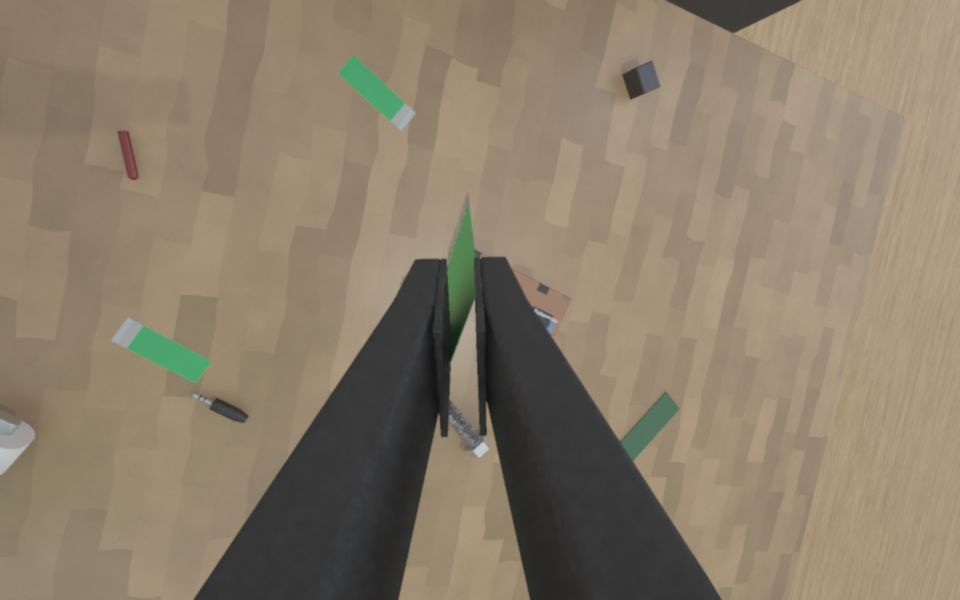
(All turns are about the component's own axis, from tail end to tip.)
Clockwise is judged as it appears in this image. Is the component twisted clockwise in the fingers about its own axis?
Yes

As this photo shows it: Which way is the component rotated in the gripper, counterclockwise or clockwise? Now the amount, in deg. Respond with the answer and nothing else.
20° clockwise

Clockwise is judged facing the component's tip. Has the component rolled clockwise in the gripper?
No

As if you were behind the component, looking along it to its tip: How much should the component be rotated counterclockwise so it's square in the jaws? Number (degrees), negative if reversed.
+20
